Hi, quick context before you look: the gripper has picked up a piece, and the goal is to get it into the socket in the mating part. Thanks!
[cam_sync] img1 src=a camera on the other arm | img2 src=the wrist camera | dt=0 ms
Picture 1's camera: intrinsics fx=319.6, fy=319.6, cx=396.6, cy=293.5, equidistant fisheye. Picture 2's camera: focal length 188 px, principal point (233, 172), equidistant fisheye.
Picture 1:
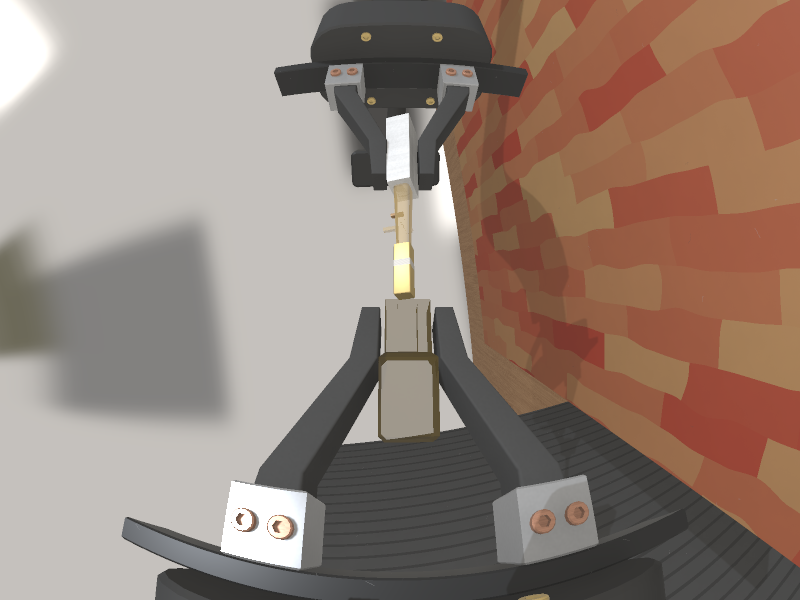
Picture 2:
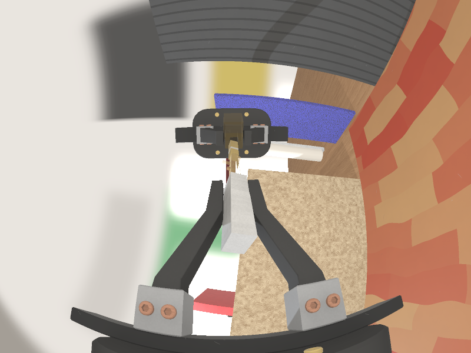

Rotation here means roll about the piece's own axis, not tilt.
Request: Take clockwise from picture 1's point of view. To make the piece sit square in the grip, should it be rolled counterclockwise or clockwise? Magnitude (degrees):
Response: Clockwise, 17°
